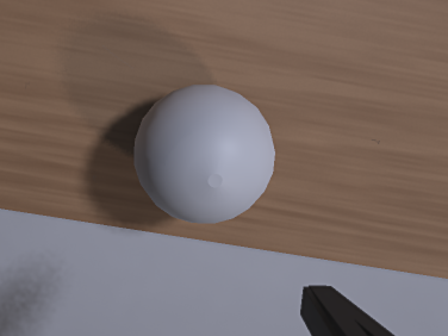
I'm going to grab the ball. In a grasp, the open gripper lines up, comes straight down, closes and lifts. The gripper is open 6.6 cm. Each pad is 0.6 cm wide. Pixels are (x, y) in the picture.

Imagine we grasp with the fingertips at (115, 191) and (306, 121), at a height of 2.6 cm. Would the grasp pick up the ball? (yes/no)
yes
